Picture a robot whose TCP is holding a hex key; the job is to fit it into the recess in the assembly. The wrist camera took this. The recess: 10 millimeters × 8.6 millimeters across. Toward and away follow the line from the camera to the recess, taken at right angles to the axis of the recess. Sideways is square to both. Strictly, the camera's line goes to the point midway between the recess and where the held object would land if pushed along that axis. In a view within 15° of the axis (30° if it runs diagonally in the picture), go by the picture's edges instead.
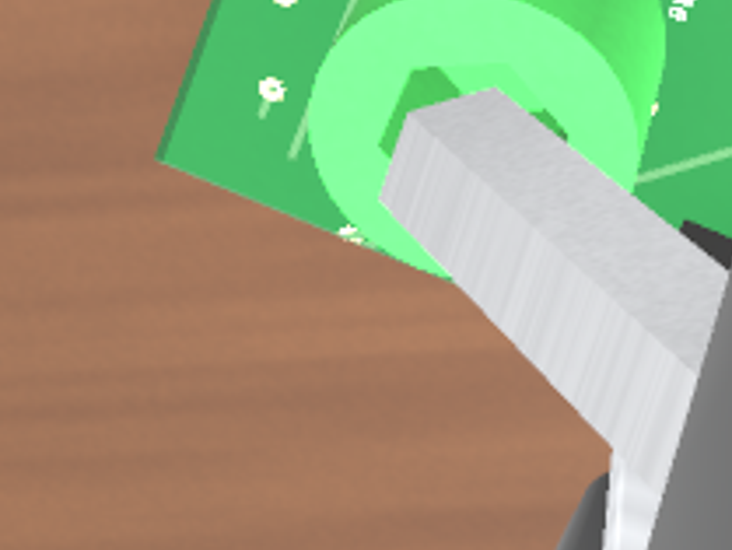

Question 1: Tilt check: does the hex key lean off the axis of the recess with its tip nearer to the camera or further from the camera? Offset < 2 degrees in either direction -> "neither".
Further
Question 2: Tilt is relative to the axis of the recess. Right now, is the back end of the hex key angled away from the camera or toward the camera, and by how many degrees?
Toward the camera, 22 degrees
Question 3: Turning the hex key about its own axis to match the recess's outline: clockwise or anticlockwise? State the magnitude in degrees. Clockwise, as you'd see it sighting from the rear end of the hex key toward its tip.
0 degrees
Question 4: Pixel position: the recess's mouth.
(472, 140)
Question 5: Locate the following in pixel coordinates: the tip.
(461, 169)
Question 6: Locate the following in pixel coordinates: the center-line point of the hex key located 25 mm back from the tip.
(673, 364)
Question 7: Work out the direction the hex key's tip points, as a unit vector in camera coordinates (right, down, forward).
[-0.43, -0.26, 0.86]
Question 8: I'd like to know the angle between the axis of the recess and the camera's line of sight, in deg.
32 degrees
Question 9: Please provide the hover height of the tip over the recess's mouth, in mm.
2.8 mm
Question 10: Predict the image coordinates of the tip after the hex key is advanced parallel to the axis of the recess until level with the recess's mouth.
(472, 141)
